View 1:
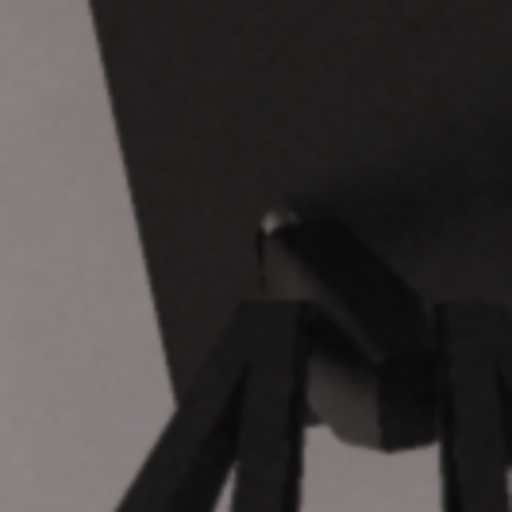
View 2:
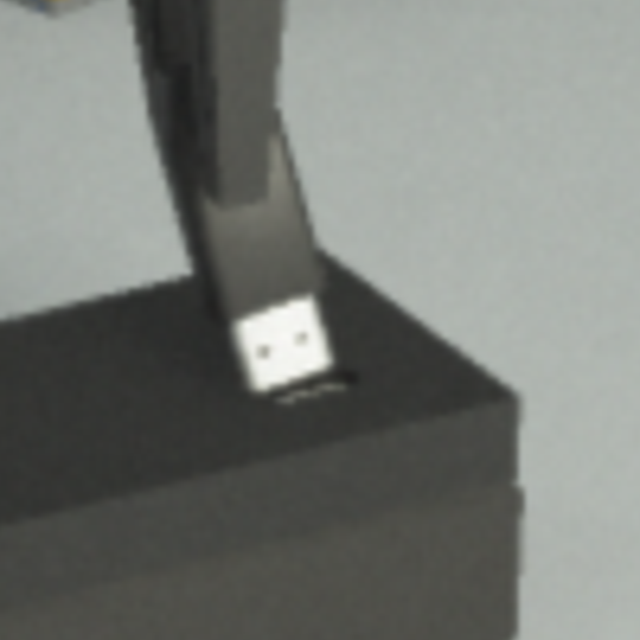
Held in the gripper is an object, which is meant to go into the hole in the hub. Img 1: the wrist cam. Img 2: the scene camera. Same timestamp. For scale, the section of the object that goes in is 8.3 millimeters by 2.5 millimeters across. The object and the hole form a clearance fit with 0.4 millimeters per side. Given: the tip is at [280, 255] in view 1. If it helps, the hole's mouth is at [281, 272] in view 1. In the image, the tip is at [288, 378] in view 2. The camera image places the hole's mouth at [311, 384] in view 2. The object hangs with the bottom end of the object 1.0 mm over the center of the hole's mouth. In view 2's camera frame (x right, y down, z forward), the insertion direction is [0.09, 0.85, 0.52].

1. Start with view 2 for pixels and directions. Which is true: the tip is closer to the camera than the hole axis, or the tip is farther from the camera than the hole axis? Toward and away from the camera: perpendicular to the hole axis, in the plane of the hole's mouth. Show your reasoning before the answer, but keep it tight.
View 2: tip at [288, 378], hole at [311, 384]
View 1: tip at [280, 255], hole at [281, 272]
Let g be the gap along the axis, d the offset away from view 2's camera, and s the offset to the right in view 2
s ≈ -2.0 mm
In view 2 it looks 0.5 mm out along the axis: 0.89 g + 0.46 d = 0.5
In view 1 it looks -0.2 mm across the axis (right is positive): 0.96 d - 0.3 s = -0.2
Solving: g = 1.0 mm, d = -0.8 mm
So: Closer
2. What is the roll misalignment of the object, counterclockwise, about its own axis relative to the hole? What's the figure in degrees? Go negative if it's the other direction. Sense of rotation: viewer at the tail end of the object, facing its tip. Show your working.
Across its tip, its midline runs from [246, 393] to [331, 363]
Matched to the hole, that would run from [248, 393] to [328, 362]
So it's rolled about 9° clockwise
So: -9
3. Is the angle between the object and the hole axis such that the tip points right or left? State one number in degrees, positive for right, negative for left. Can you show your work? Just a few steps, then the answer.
Tip at [288, 378]
10 mm back along its center line: [258, 273]
If it were straight, that would be at [291, 277]
The difference has a component of 32.7 px left
At about 11.44 px/mm, that's 32.7 / 11.44 = 2.9 mm
Its tail end leans asin(2.9 / 10) = 17° that way, so its tip points right
So: +17
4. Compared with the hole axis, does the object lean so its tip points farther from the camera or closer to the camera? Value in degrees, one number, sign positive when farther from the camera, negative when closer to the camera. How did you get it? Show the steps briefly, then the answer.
If it were straight, the object would be seen about 63° from end-on
It's seen about 78° from end-on
Its tail end leans 78 - 63 = 15° farther from the camera, so its tip points closer to the camera
So: -15
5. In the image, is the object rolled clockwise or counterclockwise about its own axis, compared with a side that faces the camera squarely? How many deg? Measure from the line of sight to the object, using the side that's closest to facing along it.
Can't tell exactly from this view: somewhere between 0° and 32° counterclockwise. A closer look or another angle would help.
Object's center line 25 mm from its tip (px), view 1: [384, 373]
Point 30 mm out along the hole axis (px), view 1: [264, 510]
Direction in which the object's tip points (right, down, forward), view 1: [-0.32, -0.13, 0.94]
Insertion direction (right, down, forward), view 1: [0.00, -0.33, 0.95]
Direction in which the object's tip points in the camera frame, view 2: [0.32, 0.92, 0.23]
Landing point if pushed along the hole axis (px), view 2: [288, 388]
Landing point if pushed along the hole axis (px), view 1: [280, 248]
